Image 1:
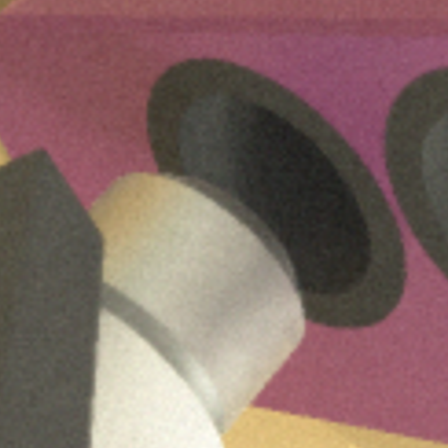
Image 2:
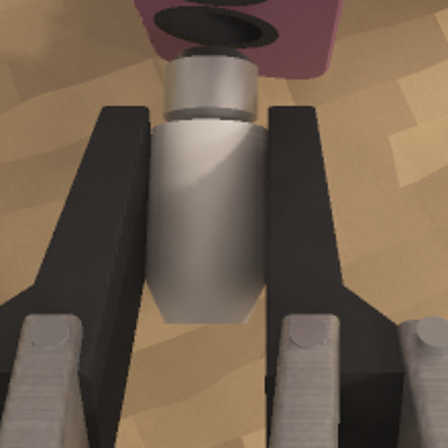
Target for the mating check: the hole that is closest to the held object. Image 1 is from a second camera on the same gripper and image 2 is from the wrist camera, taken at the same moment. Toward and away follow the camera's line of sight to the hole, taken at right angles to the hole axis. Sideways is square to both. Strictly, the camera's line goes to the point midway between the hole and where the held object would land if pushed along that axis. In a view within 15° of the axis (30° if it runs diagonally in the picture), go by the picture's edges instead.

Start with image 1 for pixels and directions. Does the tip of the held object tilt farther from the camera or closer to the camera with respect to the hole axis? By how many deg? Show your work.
If it were straight, the held object would be seen about 60° from end-on
It's seen about 63° from end-on
Its rear end leans 63 - 60 = 3° farther from the camera, so its tip points closer to the camera
Answer: closer, 3°
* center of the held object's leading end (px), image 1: (225, 240)
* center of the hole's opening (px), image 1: (272, 196)
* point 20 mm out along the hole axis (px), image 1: (81, 374)
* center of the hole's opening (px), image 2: (216, 28)
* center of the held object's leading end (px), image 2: (212, 55)
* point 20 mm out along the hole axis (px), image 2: (200, 135)
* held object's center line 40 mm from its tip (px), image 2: (206, 287)
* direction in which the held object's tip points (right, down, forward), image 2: [0.00, -0.94, 0.33]
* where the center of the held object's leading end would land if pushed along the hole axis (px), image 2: (216, 28)
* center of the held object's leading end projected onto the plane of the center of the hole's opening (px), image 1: (272, 196)
